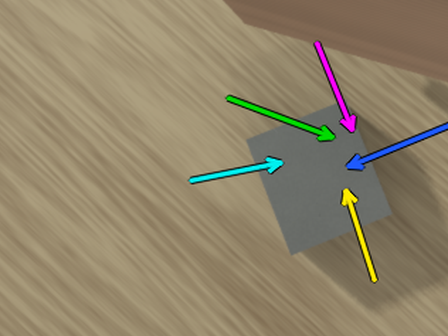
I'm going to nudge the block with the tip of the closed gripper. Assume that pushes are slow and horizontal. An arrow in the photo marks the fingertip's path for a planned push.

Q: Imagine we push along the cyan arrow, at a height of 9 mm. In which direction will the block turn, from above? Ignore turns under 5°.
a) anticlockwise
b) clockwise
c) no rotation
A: b
